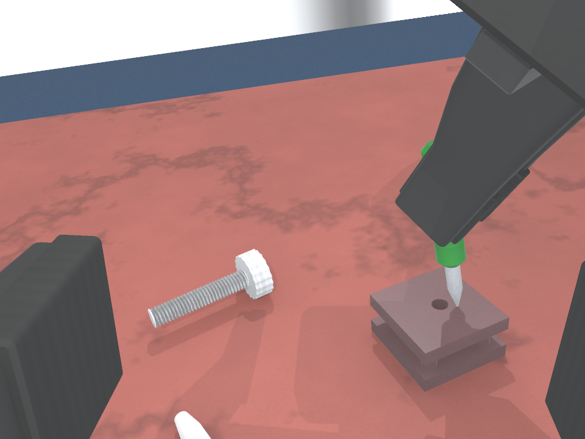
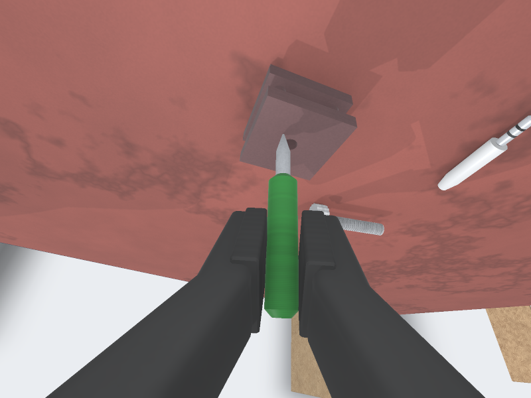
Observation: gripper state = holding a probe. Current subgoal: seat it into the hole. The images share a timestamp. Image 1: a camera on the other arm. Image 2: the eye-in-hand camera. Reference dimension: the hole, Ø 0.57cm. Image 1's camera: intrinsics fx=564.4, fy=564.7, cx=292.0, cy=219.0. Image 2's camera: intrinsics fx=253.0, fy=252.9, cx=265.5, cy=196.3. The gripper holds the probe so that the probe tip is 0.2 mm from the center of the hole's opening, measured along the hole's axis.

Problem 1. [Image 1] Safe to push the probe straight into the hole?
No. Swing the probe's rear end 8 degrees right and 3 degrees closer to the camera, pivoting on its tip. Move the probe 6 mm left. Then push it straight in.
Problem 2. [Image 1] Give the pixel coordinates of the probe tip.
[457, 306]
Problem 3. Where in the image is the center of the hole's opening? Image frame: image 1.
[439, 304]
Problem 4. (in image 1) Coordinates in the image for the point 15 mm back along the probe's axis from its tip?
[452, 268]
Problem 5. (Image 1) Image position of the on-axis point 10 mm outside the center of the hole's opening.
[440, 281]
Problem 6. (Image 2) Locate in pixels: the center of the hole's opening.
[289, 144]
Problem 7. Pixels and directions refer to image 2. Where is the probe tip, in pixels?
[283, 134]
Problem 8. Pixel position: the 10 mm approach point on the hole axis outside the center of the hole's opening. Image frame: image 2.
[289, 165]
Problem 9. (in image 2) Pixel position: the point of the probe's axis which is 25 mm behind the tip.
[282, 199]
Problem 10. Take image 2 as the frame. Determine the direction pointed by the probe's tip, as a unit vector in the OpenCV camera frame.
[0.04, -0.92, 0.40]
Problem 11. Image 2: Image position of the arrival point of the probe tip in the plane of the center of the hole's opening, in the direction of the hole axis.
[283, 134]
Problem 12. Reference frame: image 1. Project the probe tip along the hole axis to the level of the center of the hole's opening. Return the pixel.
[457, 306]
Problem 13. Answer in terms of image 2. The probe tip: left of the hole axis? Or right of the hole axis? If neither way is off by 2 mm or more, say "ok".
Left
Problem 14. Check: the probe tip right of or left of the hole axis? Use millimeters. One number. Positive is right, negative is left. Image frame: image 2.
-2
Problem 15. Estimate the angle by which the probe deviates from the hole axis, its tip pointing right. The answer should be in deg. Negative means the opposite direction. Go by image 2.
-1
